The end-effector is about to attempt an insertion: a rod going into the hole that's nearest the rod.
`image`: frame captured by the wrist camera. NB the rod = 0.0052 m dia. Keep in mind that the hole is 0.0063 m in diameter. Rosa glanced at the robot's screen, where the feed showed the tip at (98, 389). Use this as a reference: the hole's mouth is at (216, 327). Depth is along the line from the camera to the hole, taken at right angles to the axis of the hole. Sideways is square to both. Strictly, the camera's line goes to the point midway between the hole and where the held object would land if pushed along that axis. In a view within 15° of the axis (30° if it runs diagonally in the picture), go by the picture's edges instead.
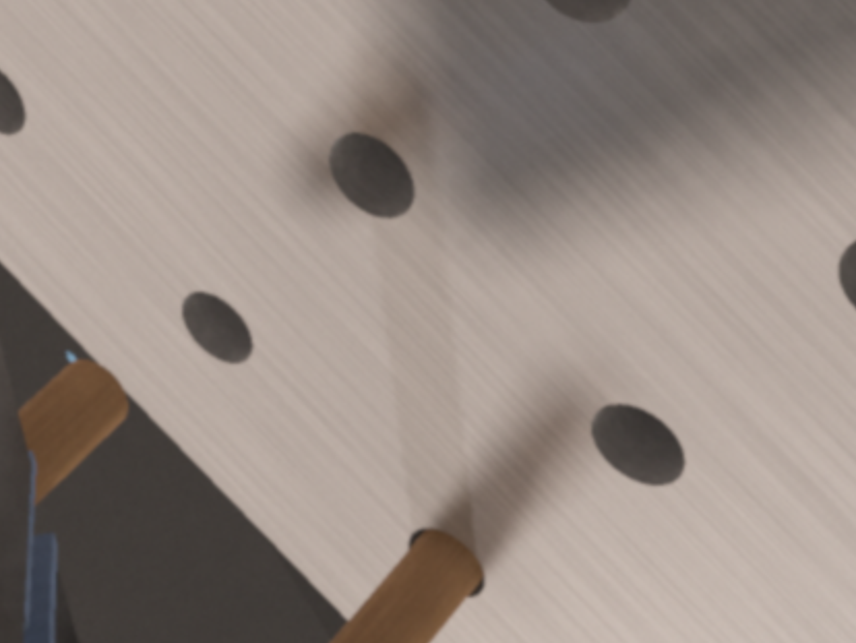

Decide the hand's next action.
Swing the rod's rear end 5.8 deg away from the camera, pivoting on its tip. Shift the rod 2.6 mm down in the image and 3.4 mm away from the camera. Then push it straight in.

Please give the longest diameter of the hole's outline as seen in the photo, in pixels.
87 px

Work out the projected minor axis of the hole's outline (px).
50 px

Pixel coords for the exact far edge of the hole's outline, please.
(198, 345)

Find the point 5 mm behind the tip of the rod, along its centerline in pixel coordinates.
(54, 431)

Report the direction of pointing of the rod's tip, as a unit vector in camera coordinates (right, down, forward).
[0.58, -0.50, 0.64]

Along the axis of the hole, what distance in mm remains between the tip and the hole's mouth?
13.0 mm

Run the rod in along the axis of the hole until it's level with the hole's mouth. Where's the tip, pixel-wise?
(211, 282)

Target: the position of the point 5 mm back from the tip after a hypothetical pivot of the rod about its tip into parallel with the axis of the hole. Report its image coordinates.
(51, 434)
